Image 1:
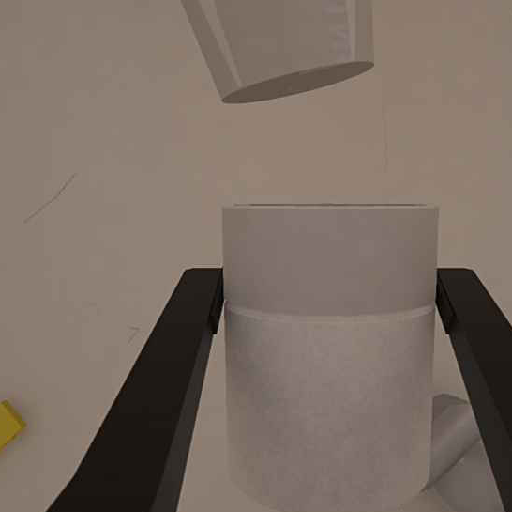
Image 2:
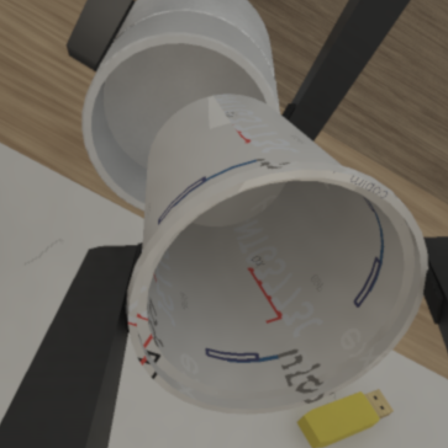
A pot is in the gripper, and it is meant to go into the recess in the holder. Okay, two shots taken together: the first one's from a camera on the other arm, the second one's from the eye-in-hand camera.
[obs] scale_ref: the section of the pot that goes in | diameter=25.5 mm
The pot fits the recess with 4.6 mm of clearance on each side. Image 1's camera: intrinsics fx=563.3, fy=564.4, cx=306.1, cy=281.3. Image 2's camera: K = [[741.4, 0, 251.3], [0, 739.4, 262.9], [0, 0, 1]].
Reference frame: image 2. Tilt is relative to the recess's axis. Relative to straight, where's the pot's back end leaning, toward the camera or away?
It's leaning away from the camera.
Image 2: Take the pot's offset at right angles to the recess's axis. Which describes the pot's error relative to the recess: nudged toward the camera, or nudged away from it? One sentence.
It's nudged toward the camera.
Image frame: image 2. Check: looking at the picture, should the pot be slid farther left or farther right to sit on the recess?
Farther left
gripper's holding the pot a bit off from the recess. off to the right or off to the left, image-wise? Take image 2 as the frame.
to the right
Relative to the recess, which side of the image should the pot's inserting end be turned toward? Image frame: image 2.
Right
